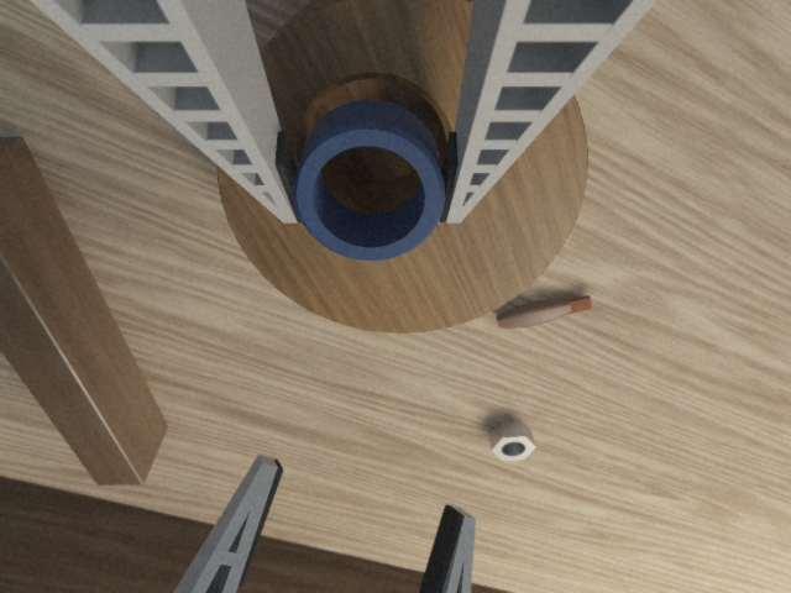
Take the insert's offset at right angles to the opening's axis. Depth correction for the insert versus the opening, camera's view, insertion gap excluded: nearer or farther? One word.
nearer
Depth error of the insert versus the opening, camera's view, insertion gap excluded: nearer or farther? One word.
farther
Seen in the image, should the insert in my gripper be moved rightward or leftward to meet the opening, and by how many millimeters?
Rightward, 0.8 mm
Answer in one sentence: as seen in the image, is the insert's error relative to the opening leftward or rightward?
Its error is leftward.
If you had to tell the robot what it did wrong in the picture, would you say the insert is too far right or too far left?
I'd say it's too far left.
